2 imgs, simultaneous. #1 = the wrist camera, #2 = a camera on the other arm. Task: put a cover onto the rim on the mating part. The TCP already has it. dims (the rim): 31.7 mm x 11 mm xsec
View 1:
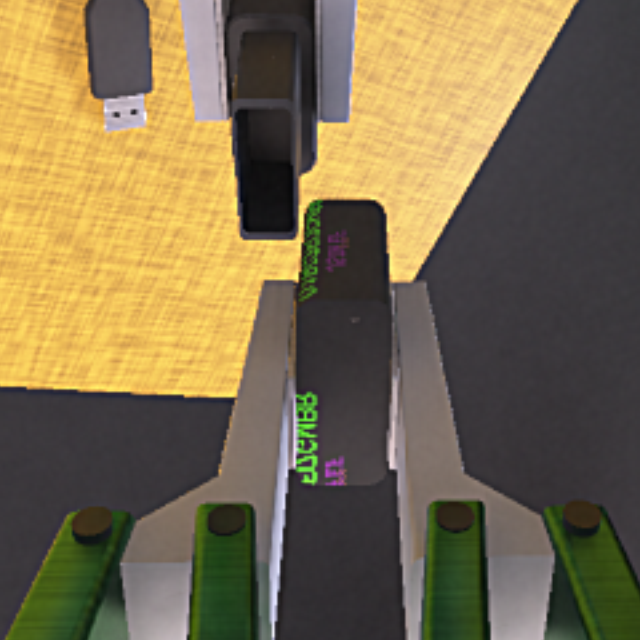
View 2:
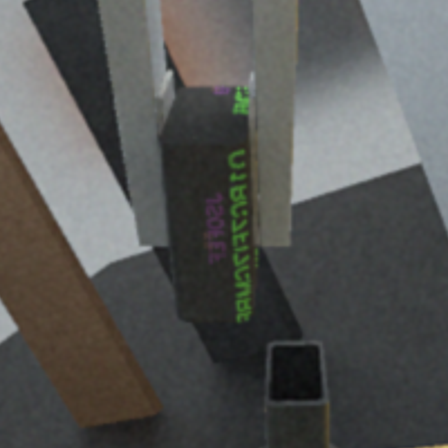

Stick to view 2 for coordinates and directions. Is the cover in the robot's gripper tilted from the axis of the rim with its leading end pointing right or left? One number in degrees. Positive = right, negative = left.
0
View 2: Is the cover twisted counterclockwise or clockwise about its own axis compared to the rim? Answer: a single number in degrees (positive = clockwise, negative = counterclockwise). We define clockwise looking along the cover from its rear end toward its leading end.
0
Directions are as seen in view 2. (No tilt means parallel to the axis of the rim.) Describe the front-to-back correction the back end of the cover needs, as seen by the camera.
Leaning away from the camera
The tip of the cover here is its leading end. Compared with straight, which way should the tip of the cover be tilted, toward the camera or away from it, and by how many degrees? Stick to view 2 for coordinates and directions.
Toward the camera, 11°
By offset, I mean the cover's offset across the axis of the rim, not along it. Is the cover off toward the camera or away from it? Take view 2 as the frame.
away
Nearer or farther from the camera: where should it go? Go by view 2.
nearer
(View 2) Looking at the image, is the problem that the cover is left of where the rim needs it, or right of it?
It's left of it.
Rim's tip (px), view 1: (265, 173)
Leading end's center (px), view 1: (344, 284)
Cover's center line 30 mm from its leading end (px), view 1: (343, 388)
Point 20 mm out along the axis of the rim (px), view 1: (259, 245)
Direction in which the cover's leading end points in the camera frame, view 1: [-0.07, -0.44, 0.89]
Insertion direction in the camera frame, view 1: [-0.07, -0.60, 0.79]
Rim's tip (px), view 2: (295, 370)
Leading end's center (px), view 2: (220, 278)
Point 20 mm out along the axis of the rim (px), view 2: (293, 265)
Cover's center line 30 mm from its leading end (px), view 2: (210, 124)
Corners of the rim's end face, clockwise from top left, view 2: (268, 342), (322, 340), (329, 404), (264, 406)
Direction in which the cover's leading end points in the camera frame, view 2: [-0.02, 0.83, 0.55]
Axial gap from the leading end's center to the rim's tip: 14 mm
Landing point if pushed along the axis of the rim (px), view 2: (224, 345)
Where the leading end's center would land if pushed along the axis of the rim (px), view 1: (344, 235)
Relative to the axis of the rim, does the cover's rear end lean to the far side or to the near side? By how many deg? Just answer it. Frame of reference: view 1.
Near side, 11 degrees
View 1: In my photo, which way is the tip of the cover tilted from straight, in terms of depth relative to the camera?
Away from the camera
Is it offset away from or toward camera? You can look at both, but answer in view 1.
Away
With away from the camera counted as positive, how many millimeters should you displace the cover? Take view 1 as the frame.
-14 mm
